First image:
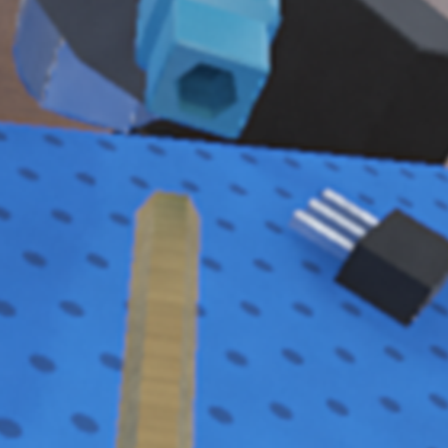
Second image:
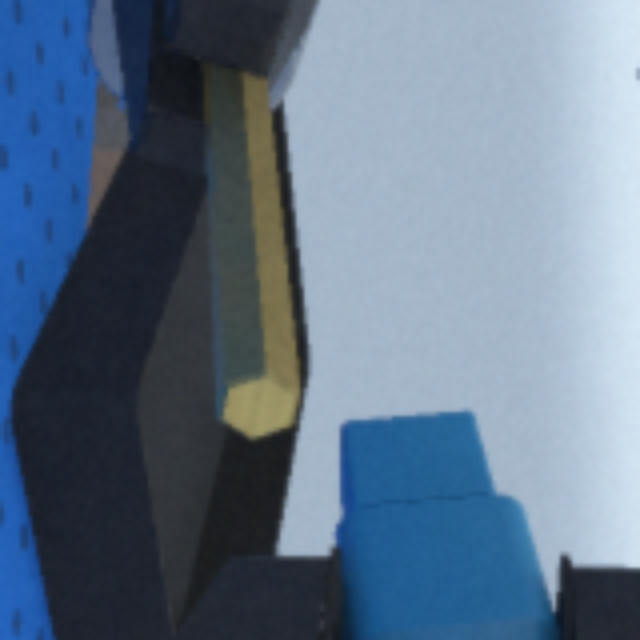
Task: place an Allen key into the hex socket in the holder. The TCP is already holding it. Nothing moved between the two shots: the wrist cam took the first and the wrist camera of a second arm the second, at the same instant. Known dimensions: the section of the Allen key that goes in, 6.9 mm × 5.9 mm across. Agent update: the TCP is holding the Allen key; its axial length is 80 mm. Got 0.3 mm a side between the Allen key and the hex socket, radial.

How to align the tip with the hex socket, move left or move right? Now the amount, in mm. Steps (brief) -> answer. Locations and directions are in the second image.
Tip at (258, 407), hex socket at (406, 469)
Gap along the axis ≈ 9.0 mm
Pushed straight in, it lands at (267, 485)
Its miss has a component of 139.3 px left
Scale that way ≈ 13.72 px/mm
Offset = 139.3 / 13.72 = 10.2 mm
=> 10.2 mm right
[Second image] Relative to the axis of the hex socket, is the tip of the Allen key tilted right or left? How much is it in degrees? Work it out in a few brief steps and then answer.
Tip at (258, 407)
50 mm back along its center line: (236, 103)
If it were straight, that would be at (221, 94)
The difference has a component of 12.9 px right
At about 9.97 px/mm, that's 12.9 / 9.97 = 1.3 mm
Its back end leans asin(1.3 / 50) = 1° that way, so its tip points left
=> 1 degree left
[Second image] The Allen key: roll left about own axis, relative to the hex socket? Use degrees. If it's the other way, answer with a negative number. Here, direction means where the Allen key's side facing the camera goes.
-12
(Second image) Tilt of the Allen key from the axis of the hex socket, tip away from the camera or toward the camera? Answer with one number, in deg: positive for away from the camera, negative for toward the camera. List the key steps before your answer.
Tip at (258, 407)
50 mm back along its center line: (236, 103)
If it were straight, that would be at (221, 94)
The difference has a component of 10.9 px away from the camera
At about 8.76 px/mm, that's 10.9 / 8.76 = 1.2 mm
Its back end leans asin(1.2 / 50) = 1° that way, so its tip points toward the camera
=> -1
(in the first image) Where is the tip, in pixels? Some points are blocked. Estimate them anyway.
(168, 212)
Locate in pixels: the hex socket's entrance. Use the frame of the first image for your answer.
(205, 91)
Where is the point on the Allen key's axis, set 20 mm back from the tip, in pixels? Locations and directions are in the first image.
(161, 333)
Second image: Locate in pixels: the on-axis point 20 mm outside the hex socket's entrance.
(371, 310)
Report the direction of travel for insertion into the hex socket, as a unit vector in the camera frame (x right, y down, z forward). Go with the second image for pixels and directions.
[0.14, 0.57, -0.81]
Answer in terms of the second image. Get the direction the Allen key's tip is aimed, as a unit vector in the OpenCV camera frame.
[0.11, 0.55, -0.83]
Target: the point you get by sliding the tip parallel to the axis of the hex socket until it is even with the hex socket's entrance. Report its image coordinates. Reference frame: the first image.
(170, 163)
